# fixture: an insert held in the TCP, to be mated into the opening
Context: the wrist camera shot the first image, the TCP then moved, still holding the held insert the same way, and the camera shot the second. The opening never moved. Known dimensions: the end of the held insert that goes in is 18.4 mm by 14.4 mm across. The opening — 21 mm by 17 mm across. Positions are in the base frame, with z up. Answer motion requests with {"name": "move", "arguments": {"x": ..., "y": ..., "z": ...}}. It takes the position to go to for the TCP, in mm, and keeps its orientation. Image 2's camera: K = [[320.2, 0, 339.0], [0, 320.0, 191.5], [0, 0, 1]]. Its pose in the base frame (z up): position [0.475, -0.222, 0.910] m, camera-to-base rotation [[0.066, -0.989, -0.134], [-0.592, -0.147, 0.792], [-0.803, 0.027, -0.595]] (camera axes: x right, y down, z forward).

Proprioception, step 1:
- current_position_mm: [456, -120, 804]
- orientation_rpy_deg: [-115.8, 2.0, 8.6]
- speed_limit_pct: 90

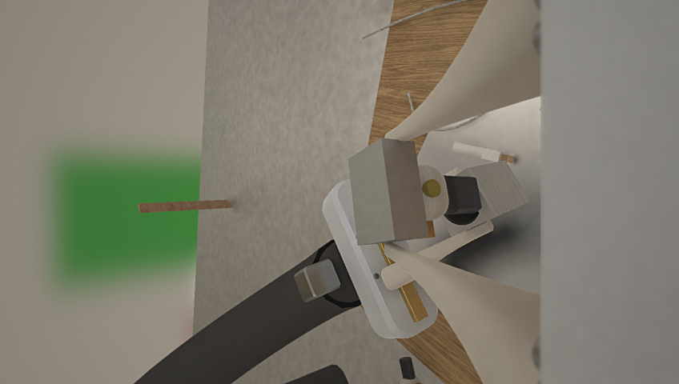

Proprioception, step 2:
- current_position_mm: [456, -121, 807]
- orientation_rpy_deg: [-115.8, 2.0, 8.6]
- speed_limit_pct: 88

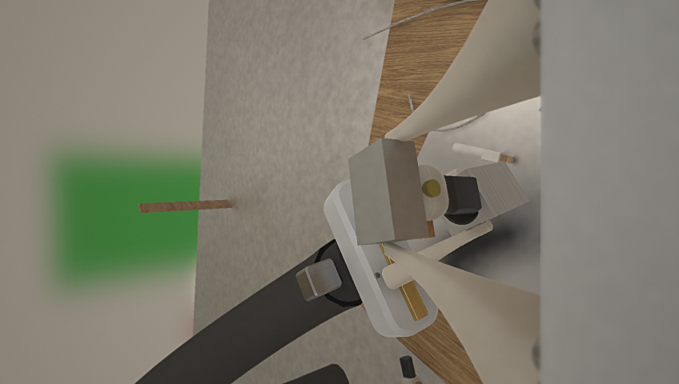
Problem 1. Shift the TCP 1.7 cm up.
{"name": "move", "arguments": {"x": 456, "y": -121, "z": 824}}
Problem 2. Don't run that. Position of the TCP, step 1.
[456, -120, 804]
